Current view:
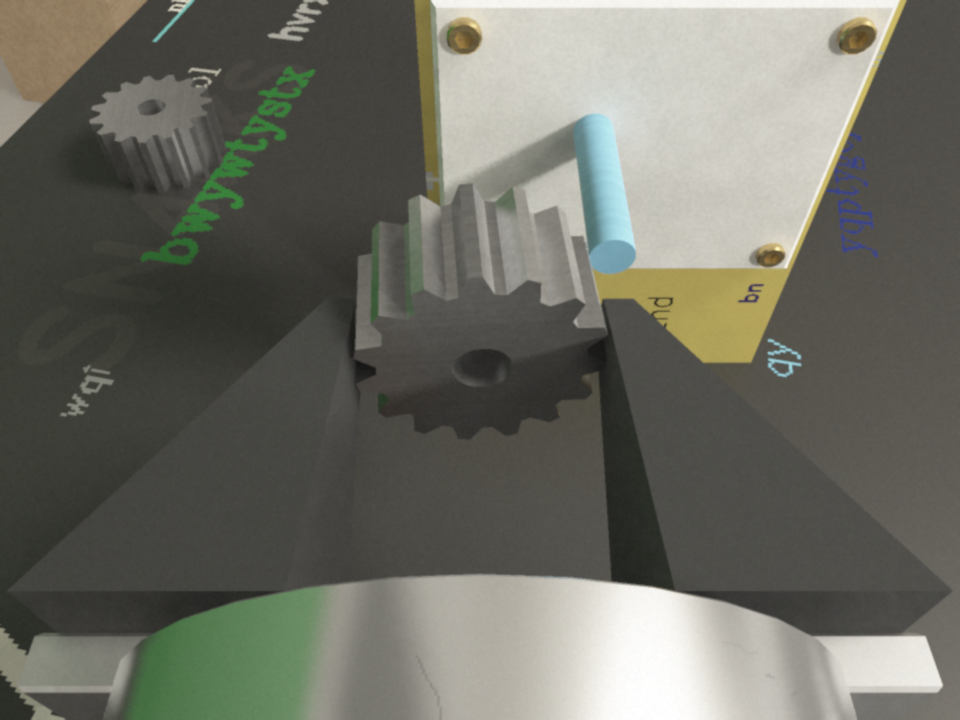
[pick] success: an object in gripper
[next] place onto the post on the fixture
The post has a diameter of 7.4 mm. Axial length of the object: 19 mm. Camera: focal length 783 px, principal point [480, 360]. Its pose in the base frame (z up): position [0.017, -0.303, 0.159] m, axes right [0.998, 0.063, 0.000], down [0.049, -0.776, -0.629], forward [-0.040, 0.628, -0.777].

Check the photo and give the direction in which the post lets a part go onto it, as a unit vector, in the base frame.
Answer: [-0.06, 1.00, 0.00]

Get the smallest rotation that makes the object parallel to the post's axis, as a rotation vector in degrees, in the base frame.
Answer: [0, 0, -4]

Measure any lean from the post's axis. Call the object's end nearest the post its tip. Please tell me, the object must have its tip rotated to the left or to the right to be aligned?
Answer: To the right.

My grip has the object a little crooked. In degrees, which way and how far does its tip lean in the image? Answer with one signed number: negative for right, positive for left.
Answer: 4°

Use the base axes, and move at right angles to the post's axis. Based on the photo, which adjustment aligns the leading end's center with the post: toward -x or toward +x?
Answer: +x

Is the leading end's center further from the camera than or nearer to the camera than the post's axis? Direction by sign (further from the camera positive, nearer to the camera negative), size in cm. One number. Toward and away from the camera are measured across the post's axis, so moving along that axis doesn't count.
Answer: 0.03
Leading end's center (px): [473, 276]
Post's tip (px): [612, 257]
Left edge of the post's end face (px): [589, 259]
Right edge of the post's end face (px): [636, 255]
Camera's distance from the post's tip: 12.6 cm
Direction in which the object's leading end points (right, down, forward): [-0.07, -0.77, 0.63]
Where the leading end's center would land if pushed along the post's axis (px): [473, 269]
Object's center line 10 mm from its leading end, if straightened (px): [473, 323]
